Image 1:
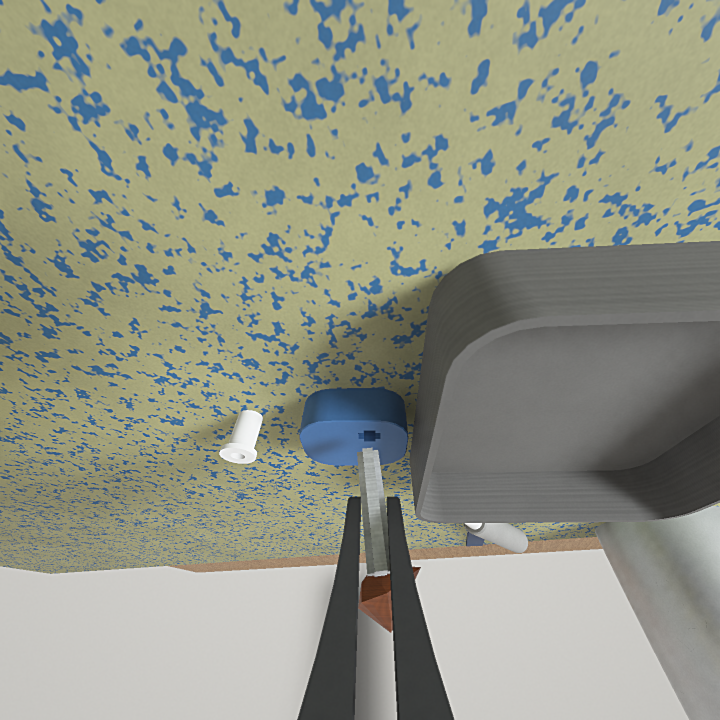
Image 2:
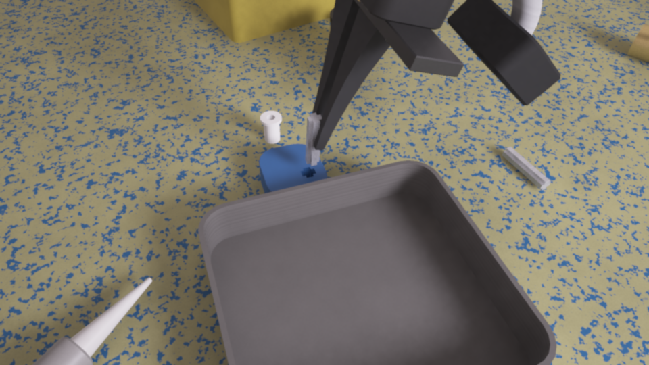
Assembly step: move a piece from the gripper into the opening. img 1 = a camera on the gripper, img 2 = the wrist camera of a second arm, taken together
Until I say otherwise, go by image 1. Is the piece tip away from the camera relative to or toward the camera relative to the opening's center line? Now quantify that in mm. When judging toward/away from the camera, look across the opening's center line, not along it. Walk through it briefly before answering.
Image 1: tip at (367, 453), opening at (369, 436)
Image 2: tip at (312, 160), opening at (308, 172)
Let g be the gap along the axis, d the offset away from image 1's camera, and s the offset to the right in image 1
s ≈ -0.7 mm
In image 1 it looks 5.7 mm out along the axis: 0.87 g + 0.48 d = 5.7
In image 2 it looks 2.2 mm across the axis (right is positive): -0.96 d + 0.27 s = 2.2
Solving: g = 7.9 mm, d = -2.5 mm
Final answer: Toward, 2.5 mm
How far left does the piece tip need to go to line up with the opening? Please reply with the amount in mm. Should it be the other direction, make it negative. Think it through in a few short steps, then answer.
Tip at (367, 453), opening at (369, 436)
Gap along the axis ≈ 7.9 mm
Pushed straight in, it lands at (367, 432)
Its miss has a component of 1.9 px left
Scale that way ≈ 2.71 px/mm
Offset = 1.9 / 2.71 = 0.7 mm
Final answer: -0.7
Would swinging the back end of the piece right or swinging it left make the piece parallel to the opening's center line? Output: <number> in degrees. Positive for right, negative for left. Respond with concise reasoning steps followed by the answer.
Tip at (367, 453)
30 mm back along its center line: (379, 557)
If it were straight, that would be at (367, 558)
The difference has a component of 11.9 px right
At about 3.67 px/mm, that's 11.9 / 3.67 = 3.2 mm
Its back end leans asin(3.2 / 30) = 6° that way, so its tip points left
Final answer: -6
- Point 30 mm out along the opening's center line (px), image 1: (369, 527)
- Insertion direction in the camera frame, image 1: [0.01, -0.71, 0.71]
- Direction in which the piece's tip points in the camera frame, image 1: [-0.10, -0.70, 0.71]
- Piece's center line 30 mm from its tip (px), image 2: (314, 122)
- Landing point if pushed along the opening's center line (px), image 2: (312, 170)
